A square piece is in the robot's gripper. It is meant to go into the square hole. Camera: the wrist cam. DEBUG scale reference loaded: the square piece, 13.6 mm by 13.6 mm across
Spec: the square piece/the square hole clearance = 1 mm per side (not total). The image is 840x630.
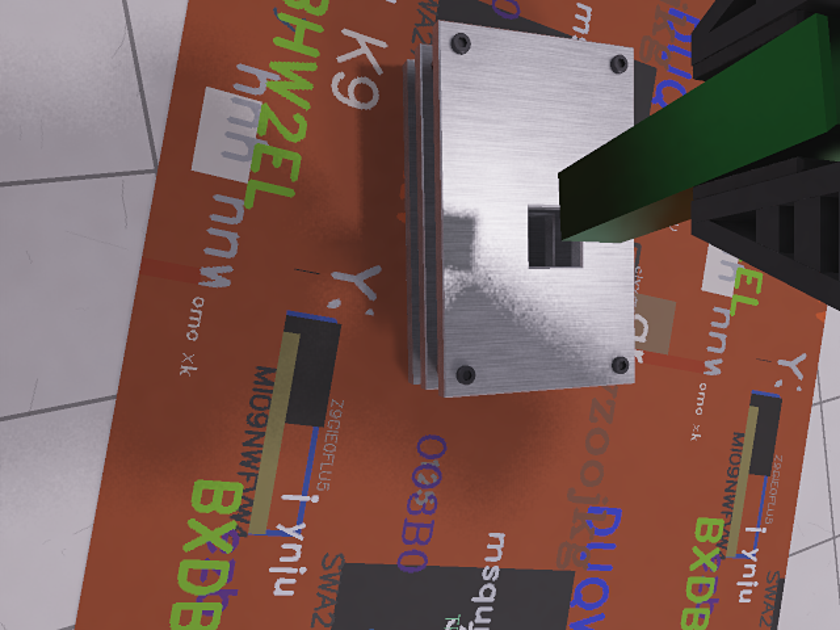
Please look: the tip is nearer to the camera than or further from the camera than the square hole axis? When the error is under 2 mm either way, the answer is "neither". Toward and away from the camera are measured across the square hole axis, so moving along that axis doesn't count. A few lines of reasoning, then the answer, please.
Tip at [587, 209], square hole at [555, 236]
Gap along the axis ≈ 34.0 mm
Pushed straight in, it lands at [509, 228]
Its miss has a component of 44.5 px nearer to the camera
Scale that way ≈ 3.41 px/mm
Offset = 44.5 / 3.41 = 13.0 mm
Answer: nearer
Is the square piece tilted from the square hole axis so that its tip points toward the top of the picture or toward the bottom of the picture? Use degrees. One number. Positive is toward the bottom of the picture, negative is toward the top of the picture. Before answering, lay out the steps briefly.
Tip at [587, 209]
50 mm back along its center line: [824, 98]
If it were straight, that would be at [829, 149]
The difference has a component of 51.1 px toward the top of the picture
At about 8.37 px/mm, that's 51.1 / 8.37 = 6.1 mm
Its tail end leans asin(6.1 / 50) = 7° that way, so its tip points toward the bottom of the picture
Answer: 7
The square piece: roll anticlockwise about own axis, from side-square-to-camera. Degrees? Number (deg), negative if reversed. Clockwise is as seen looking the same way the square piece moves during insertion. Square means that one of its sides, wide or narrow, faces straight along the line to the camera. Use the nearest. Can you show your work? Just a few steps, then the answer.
Across its tip, its midline runs from [585, 179] to [588, 239]
Square to the camera, that would run from [574, 181] to [599, 237]
So it's rolled about 25° clockwise
Answer: -25
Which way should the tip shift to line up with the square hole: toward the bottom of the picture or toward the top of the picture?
down
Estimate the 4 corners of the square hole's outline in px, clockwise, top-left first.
[529, 206], [581, 208], [581, 266], [530, 266]
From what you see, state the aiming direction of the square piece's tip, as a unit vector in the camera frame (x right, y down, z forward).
[-0.31, 0.09, 0.95]
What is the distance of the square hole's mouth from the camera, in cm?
16.1 cm
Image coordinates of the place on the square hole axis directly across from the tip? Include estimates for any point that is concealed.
[643, 220]
